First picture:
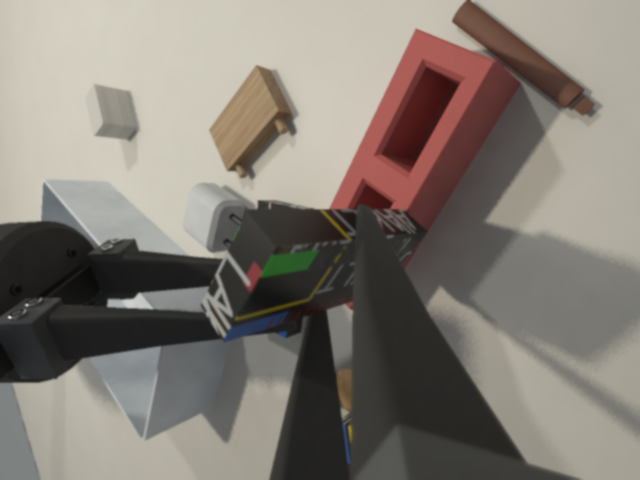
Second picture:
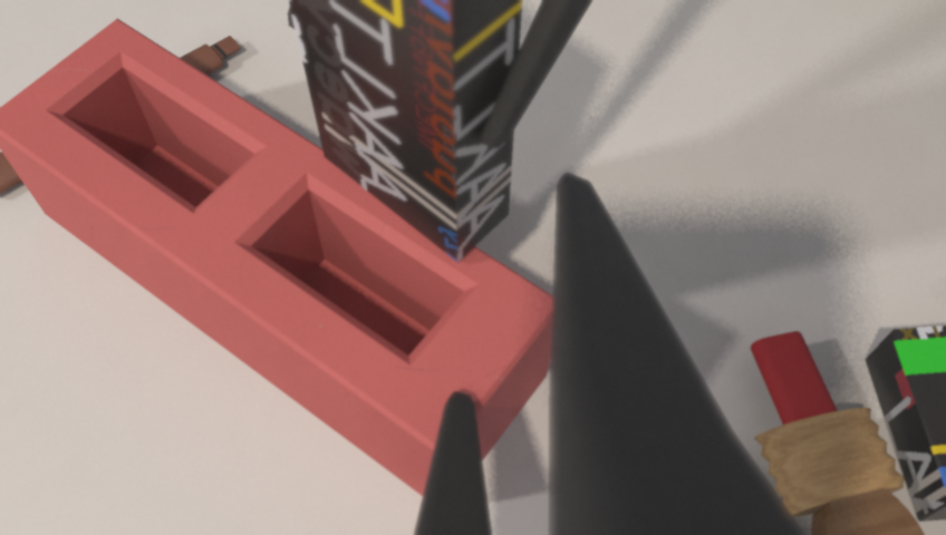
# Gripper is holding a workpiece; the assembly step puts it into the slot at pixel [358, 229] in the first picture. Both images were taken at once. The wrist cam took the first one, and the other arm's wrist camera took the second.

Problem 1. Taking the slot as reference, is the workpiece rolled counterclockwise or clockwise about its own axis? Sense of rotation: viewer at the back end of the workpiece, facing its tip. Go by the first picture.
clockwise
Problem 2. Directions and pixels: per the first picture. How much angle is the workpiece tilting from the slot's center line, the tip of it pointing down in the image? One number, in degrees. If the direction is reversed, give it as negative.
1
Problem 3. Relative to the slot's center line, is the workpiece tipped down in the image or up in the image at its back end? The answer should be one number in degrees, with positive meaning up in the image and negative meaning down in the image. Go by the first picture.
1
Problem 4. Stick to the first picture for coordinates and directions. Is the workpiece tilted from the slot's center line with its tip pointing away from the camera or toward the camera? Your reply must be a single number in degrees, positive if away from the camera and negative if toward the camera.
0
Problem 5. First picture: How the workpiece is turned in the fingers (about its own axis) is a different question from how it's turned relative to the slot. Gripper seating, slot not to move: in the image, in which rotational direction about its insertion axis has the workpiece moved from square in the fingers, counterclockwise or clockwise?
Clockwise
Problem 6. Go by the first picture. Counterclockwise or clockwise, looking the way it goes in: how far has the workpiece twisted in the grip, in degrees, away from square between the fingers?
clockwise, 6 degrees
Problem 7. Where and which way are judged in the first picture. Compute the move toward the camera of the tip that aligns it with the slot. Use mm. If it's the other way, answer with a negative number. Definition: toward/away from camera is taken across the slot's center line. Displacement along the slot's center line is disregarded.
-15
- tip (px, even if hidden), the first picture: (391,252)
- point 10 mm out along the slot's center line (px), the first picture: (344,230)
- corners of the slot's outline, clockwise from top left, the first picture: (363,183), (391,202), (352,272), (328,251)
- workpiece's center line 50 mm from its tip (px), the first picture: (311,266)
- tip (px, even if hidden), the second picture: (414,186)
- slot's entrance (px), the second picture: (355,263)
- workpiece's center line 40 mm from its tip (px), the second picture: (400,31)
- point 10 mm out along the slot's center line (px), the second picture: (350,233)
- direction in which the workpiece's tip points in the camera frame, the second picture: [0.00, 0.51, 0.86]
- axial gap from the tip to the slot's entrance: 1 mm
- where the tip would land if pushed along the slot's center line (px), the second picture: (414,189)
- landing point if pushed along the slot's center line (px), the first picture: (391,252)
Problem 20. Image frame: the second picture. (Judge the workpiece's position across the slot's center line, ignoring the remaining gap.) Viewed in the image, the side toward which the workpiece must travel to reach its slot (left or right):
Left
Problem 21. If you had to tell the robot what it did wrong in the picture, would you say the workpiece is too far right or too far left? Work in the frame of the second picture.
I'd say it's too far right.
